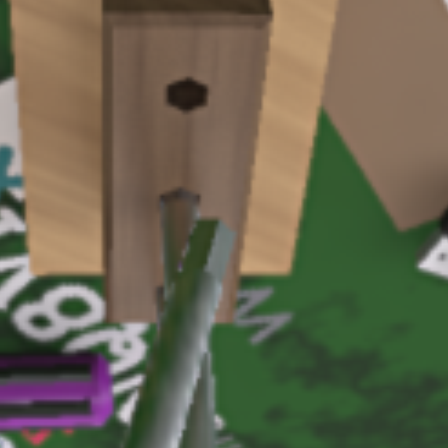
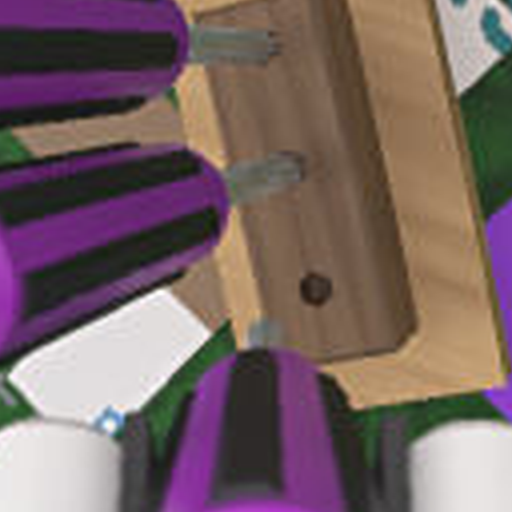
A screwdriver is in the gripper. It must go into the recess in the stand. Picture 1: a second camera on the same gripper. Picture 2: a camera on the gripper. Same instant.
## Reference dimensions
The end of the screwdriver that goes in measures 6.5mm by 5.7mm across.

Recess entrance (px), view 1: (186, 96)
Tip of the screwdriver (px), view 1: (213, 231)
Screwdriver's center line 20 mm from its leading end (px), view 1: (180, 343)
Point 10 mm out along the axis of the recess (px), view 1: (189, 139)
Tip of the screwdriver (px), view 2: (265, 334)
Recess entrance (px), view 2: (316, 290)
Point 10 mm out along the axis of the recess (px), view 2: (303, 299)
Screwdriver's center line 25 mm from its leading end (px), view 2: (265, 356)
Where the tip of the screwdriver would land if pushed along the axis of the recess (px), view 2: (308, 302)
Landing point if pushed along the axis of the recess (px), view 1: (199, 85)
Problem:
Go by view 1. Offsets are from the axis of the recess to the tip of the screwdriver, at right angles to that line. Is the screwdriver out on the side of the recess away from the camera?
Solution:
No
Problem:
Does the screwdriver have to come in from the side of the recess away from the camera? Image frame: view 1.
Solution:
No
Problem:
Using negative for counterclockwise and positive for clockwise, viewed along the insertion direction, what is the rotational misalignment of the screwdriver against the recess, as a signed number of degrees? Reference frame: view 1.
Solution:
+13°
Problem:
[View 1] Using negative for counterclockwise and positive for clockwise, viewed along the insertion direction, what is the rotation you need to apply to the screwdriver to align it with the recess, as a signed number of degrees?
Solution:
-13°
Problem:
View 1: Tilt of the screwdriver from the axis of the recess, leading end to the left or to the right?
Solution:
Right
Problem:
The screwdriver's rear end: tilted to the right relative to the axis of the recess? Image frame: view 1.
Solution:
No
